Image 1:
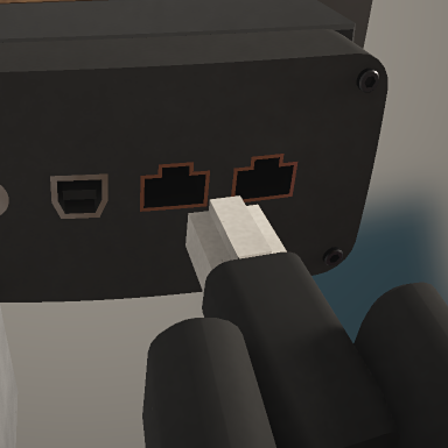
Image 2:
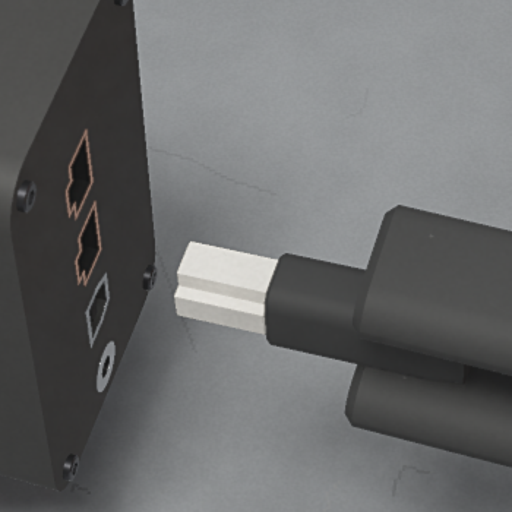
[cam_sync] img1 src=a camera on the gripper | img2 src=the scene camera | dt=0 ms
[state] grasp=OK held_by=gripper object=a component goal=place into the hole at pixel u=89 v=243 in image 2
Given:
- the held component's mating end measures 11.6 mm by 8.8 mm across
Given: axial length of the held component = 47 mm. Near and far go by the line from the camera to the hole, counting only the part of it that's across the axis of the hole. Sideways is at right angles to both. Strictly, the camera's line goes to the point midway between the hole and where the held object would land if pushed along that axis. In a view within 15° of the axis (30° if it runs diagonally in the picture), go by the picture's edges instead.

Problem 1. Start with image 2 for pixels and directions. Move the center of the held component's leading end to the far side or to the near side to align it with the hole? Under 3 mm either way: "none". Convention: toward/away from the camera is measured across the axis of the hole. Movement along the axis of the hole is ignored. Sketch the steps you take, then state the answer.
Image 2: tip at (185, 278), hole at (89, 243)
Image 1: tip at (221, 224), hole at (174, 191)
Let g be the gap along the axis, d the offset away from image 2's camera, and s the offset downward in image 2
s ≈ 1.9 mm
In image 2 it looks 16.3 mm out along the axis: 0.96 g + 0.26 d = 16.3
In image 1 it looks 5.4 mm across the axis (right is positive): -0.96 d - 0.29 s = 5.4
Solving: g = 18.7 mm, d = -6.2 mm
=> Far side
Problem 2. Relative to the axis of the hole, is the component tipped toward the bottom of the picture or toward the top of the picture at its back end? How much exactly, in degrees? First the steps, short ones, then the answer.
Tip at (185, 278)
20 mm back along its center line: (305, 305)
If it were straight, that would be at (305, 307)
The difference has a component of 2.5 px toward the top of the picture
At about 6.31 px/mm, that's 2.5 / 6.31 = 0.4 mm
Its back end leans asin(0.4 / 20) = 1° that way, so its tip points toward the bottom of the picture
=> 1 degree up
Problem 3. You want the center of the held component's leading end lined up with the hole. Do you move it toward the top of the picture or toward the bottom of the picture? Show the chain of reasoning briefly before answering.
Tip at (185, 278), hole at (89, 243)
Gap along the axis ≈ 18.6 mm
Pushed straight in, it lands at (77, 253)
Its miss has a component of 11.8 px toward the bottom of the picture
Scale that way ≈ 6.08 px/mm
Offset = 11.8 / 6.08 = 1.9 mm
=> Up
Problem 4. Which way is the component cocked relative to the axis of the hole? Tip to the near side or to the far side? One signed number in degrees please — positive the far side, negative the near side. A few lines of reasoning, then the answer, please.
Tip at (185, 278)
20 mm back along its center line: (305, 305)
If it were straight, that would be at (305, 307)
The difference has a component of 0.7 px to the near side
At about 1.05 px/mm, that's 0.7 / 1.05 = 0.7 mm
Its back end leans asin(0.7 / 20) = 2° that way, so its tip points to the far side
=> +2
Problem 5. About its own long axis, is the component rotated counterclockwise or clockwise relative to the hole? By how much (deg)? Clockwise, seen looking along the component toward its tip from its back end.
0 degrees
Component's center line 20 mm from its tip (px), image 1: (262, 307)
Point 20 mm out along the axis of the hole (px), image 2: (204, 271)
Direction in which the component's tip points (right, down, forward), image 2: [-0.94, -0.21, 0.28]
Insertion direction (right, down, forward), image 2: [-0.94, -0.23, 0.25]
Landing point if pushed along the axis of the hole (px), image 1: (196, 167)
